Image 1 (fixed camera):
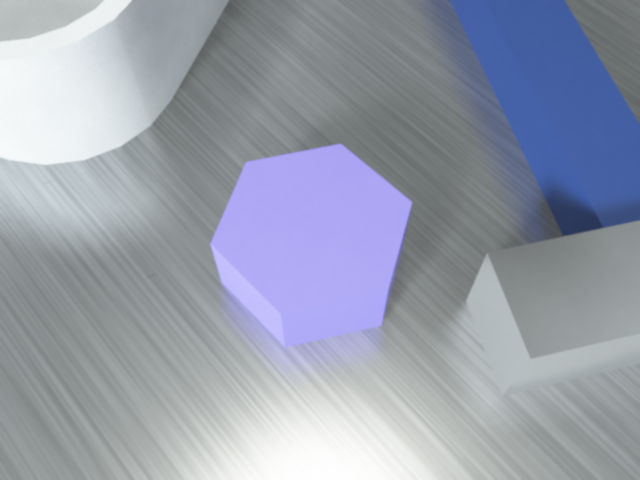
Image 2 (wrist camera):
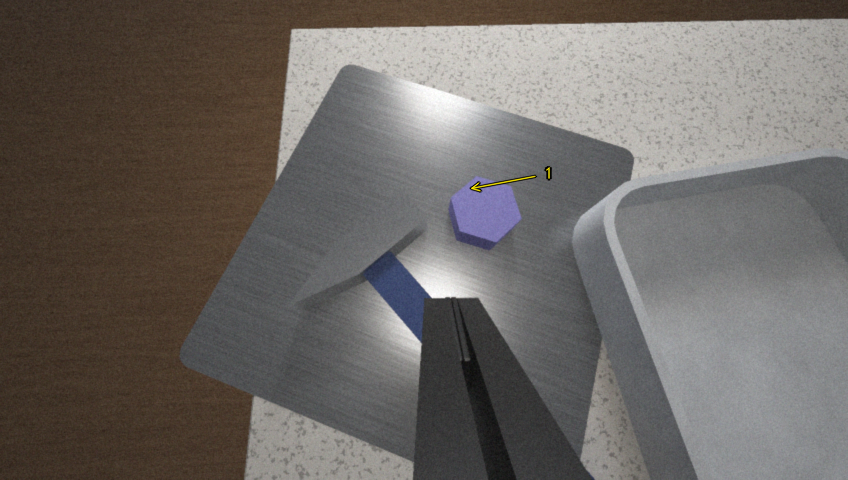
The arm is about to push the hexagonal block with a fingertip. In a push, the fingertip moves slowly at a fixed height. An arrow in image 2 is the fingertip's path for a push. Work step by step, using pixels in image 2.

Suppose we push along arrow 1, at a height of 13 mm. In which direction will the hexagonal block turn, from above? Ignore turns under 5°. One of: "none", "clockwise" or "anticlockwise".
Center of mass: (483, 213)
Path: (535, 176) to (471, 188)
Looking along the push, its line passes 25 mm right of the center of mass.
Pushing on the right turns it counterclockwise.
Answer: anticlockwise
